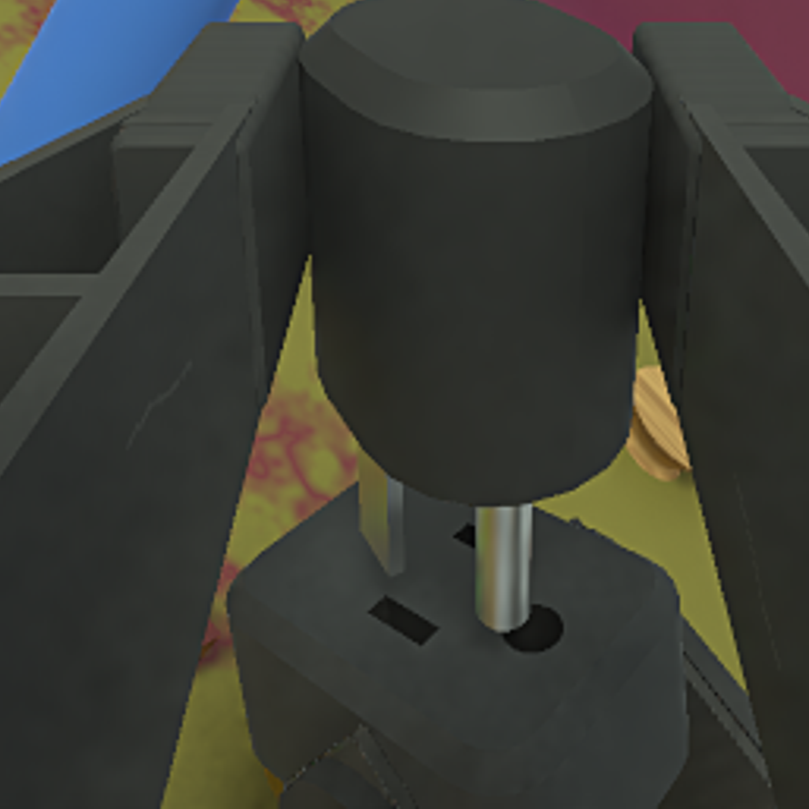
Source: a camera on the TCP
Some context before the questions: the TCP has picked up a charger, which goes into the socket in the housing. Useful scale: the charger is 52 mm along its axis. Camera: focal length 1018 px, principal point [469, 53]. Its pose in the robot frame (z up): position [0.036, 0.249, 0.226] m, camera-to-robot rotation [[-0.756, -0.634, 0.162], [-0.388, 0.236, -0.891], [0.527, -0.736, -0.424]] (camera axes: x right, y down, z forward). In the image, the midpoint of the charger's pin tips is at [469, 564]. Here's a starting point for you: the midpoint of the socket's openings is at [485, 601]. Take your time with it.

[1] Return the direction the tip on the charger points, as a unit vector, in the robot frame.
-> [-0.54, -0.07, -0.84]
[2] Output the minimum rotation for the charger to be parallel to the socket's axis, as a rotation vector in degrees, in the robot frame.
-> [2, 8, -2]
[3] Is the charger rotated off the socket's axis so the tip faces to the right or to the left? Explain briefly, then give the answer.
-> Tip at [469, 564]
50 mm back along its center line: [469, 50]
If it were straight, that would be at [405, 35]
The difference has a component of 59.7 px to the right
At about 12.81 px/mm, that's 59.7 / 12.81 = 4.7 mm
Its back end leans asin(4.7 / 50) = 5° that way, so its tip points to the left
=> Left
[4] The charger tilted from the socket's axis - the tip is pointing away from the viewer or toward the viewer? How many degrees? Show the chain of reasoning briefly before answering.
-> If it were straight, the charger would be seen about 50° from end-on
It's seen about 44° from end-on
Its back end leans 50 - 44 = 6° toward the viewer, so its tip points away from the viewer
=> 6° away
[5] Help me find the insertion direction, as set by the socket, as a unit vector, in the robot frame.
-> [-0.65, -0.02, -0.76]
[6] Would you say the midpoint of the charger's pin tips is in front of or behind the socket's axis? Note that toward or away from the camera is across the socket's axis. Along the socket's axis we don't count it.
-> In front
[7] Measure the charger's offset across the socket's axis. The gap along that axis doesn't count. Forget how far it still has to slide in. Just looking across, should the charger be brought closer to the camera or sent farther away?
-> farther away
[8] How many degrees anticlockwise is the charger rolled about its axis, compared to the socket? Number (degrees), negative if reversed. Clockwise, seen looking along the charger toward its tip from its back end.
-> -19
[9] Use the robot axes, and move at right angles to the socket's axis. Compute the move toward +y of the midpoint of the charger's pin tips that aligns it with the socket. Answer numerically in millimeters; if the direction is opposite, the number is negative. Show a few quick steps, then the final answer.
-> Move to the right ≈ 1.1 mm, along [-0.67, -0.46, 0.59]
Move away from the viewer ≈ 4.7 mm, along [0.36, -0.89, -0.29]
y: 1.1 × -0.46 + 4.7 × -0.89 = -4.7 mm
=> -4.7
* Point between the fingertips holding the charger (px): [469, 133]
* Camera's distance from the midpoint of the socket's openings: 11.4 cm
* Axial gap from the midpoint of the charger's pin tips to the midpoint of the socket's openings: 8.4 mm
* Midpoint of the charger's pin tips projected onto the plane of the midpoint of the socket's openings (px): [478, 640]
